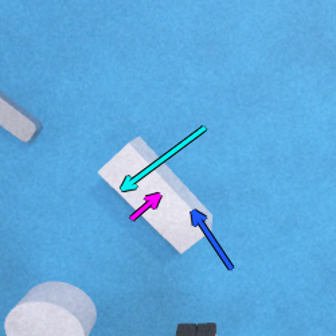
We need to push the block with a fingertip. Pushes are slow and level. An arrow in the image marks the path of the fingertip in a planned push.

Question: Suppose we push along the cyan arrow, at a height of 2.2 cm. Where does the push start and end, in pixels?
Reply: From (203, 128) to (123, 188)

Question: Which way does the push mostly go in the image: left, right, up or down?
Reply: left

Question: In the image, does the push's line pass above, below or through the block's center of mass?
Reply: Above it

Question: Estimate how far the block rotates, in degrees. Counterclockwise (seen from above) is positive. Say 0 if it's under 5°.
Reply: 41
